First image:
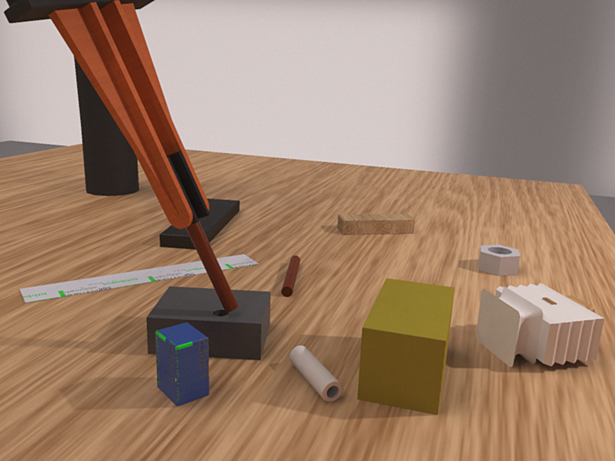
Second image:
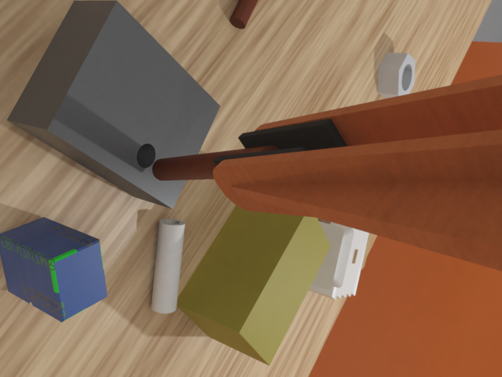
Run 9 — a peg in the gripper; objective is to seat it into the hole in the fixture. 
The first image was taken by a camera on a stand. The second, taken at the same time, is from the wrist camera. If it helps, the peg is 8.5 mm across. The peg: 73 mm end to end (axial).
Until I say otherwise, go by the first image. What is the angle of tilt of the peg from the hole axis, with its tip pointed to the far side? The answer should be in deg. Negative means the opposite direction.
-6

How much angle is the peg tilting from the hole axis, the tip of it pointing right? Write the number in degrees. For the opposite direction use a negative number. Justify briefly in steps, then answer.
Tip at (231, 308)
50 mm back along its center line: (196, 232)
If it were straight, that would be at (232, 227)
The difference has a component of 36.1 px left
At about 1.78 px/mm, that's 36.1 / 1.78 = 20.3 mm
Its rear end leans asin(20.3 / 50) = 24° that way, so its tip points right
=> 24

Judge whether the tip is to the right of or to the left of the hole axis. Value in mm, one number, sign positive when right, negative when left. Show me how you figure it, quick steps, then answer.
Tip at (231, 308), hole at (221, 312)
Gap along the axis ≈ 3.9 mm
Pushed straight in, it lands at (231, 314)
Its miss has a component of 10.9 px right
Scale that way ≈ 1.7 px/mm
Offset = 10.9 / 1.7 = 6.4 mm
=> 6.4

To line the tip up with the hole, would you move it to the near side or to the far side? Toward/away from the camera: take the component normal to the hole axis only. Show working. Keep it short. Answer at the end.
The first image: tip at (231, 308), hole at (221, 312)
The second image: tip at (162, 169), hole at (146, 155)
Let g be the gap along the axis, d the offset away from the first image's camera, and s the offset to the right in the first image
s ≈ 6.4 mm
In the first image it looks 2.3 mm out along the axis: 0.91 g + 0.41 d = 2.3
In the second image it looks 3.7 mm across the axis (down is positive): -0.99 d + 0.11 s = 3.7
Solving: g = 3.9 mm, d = -3.0 mm
=> far side
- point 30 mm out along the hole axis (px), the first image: (220, 265)
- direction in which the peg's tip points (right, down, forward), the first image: [0.38, 0.90, 0.22]
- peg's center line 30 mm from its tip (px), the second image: (198, 166)
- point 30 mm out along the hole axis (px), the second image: (206, 170)
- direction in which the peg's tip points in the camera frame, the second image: [-0.54, 0.00, 0.84]
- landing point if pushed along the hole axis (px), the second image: (155, 167)
